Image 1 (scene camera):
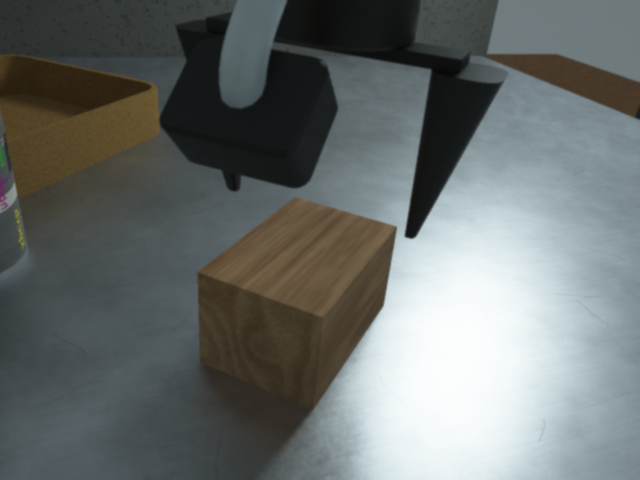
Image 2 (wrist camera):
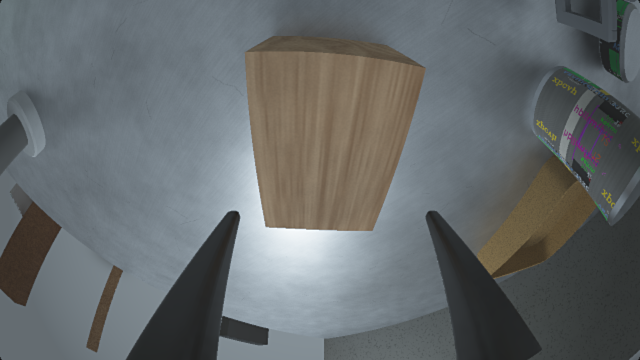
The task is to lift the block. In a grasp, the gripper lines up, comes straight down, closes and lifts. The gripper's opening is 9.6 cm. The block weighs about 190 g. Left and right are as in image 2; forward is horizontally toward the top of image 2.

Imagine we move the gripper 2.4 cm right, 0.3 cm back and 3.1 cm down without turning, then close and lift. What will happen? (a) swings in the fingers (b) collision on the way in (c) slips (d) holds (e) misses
b

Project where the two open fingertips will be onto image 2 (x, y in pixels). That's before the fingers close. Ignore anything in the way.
(292, 178) and (441, 179)

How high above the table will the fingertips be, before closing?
3.0 cm
